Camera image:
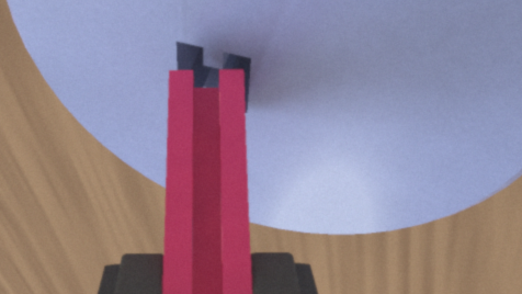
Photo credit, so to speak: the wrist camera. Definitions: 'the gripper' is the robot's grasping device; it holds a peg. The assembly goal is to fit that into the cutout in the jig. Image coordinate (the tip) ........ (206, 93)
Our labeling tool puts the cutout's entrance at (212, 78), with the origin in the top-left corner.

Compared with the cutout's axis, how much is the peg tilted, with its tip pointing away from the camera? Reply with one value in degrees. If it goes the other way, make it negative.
6

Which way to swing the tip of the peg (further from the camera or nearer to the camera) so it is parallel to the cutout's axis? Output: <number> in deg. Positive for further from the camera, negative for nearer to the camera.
-6

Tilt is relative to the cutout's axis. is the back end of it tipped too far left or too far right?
right

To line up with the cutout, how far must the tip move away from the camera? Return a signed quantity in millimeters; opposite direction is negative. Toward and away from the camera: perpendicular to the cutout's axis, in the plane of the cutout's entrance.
0.0

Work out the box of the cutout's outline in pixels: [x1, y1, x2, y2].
[176, 42, 251, 111]

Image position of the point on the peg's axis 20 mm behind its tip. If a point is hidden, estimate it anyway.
(206, 191)

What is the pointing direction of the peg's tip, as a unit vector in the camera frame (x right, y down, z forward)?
[0.01, -0.86, 0.51]

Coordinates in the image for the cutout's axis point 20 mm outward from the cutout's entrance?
(172, 169)

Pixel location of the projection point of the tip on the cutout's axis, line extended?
(206, 93)

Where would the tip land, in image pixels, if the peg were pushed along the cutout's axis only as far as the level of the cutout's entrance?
(212, 78)

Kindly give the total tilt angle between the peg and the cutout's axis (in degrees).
18
